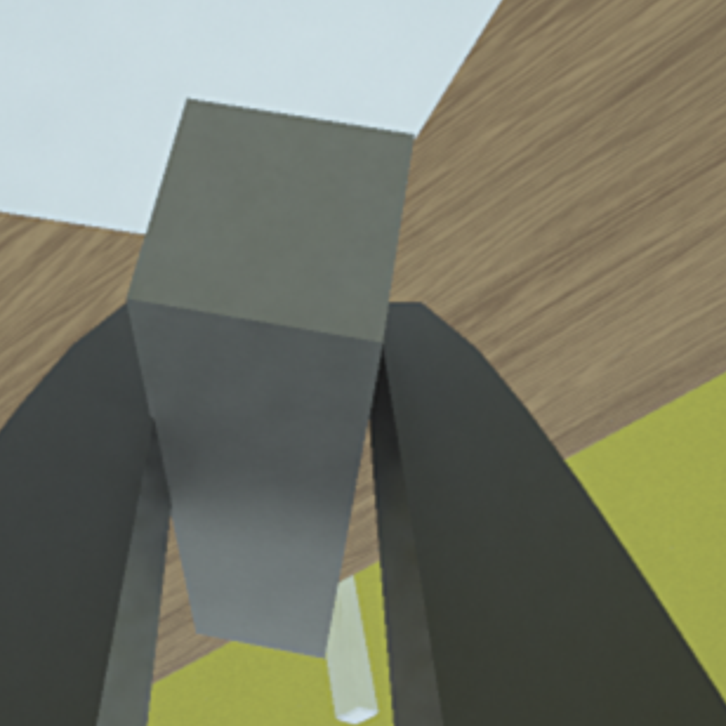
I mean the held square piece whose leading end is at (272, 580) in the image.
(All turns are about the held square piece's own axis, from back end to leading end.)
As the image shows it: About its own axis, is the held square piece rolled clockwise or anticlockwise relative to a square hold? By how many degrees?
10.2° clockwise
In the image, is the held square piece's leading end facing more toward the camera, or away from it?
away
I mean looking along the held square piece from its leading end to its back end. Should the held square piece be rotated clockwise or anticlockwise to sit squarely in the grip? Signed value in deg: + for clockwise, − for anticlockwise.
+10.2
